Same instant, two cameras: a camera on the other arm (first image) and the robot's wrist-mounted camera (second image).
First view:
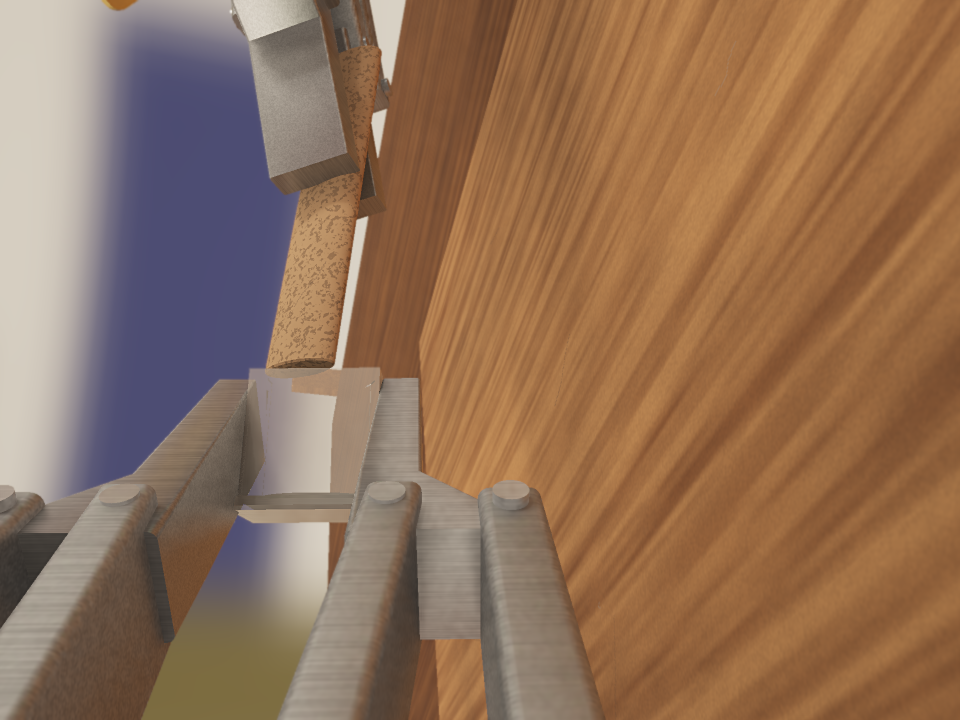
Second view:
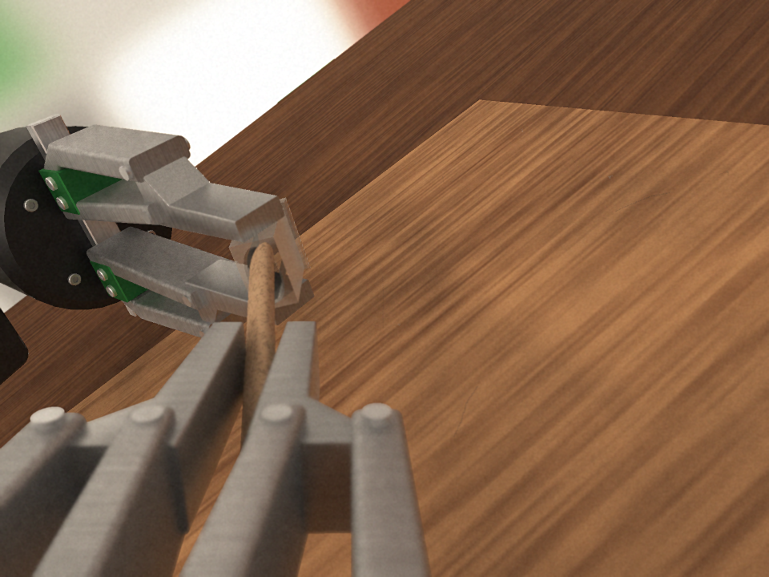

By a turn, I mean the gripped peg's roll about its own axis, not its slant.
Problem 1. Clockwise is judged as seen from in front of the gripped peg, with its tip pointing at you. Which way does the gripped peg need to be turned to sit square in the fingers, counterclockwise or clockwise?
clockwise
